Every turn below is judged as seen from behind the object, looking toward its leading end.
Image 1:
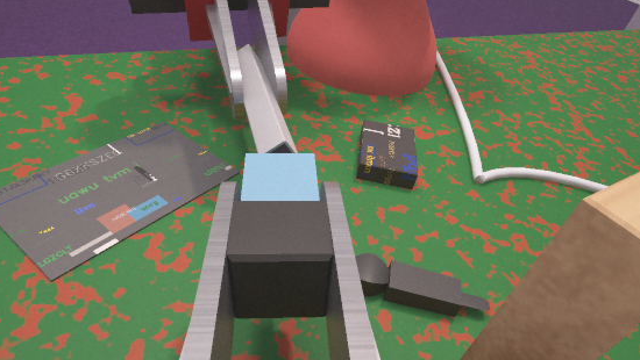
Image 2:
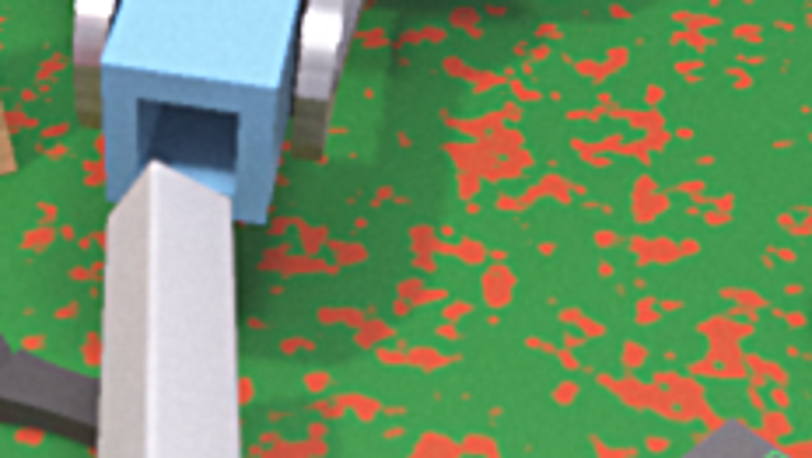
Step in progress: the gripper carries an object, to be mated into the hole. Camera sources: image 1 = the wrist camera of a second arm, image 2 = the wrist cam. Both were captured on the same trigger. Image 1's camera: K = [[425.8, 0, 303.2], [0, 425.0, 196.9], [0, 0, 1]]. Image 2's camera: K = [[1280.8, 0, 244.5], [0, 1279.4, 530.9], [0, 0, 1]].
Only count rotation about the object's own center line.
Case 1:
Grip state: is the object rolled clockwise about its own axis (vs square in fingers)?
yes
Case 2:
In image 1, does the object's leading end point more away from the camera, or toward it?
toward
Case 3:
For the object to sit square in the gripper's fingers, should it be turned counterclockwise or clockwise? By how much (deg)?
counterclockwise, 31.8°
